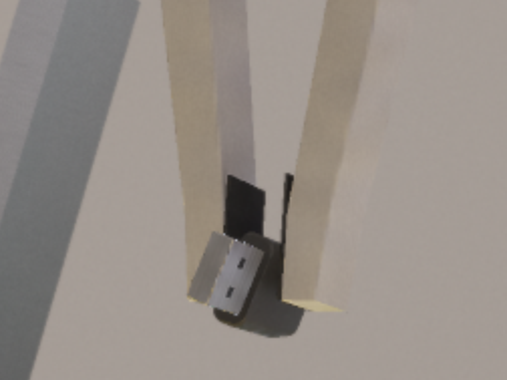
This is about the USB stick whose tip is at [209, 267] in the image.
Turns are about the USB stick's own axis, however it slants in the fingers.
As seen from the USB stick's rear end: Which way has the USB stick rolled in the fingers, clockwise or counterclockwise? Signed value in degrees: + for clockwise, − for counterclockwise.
-21
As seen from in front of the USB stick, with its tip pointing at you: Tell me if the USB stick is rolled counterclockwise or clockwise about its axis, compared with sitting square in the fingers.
clockwise
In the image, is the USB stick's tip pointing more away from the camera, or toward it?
toward
